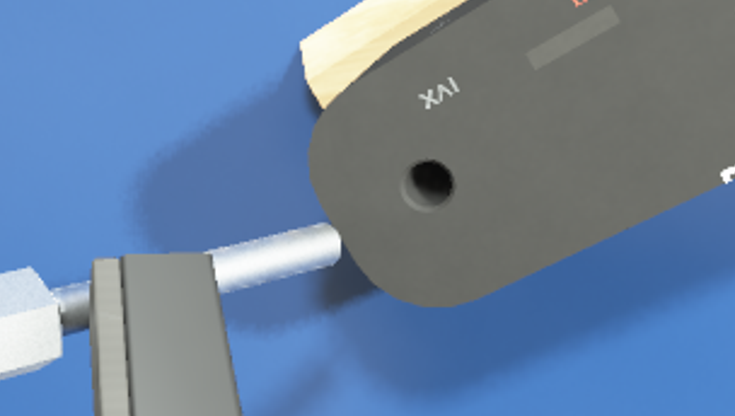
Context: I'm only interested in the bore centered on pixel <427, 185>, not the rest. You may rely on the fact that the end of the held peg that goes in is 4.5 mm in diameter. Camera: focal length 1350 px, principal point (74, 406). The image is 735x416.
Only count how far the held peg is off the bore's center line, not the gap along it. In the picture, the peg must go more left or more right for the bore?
More right
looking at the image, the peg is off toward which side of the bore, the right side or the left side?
the left side
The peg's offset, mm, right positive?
-9.2 mm
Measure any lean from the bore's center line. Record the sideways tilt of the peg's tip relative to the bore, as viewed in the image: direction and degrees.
Right, 32°
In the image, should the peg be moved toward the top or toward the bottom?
Top
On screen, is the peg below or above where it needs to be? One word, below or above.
below
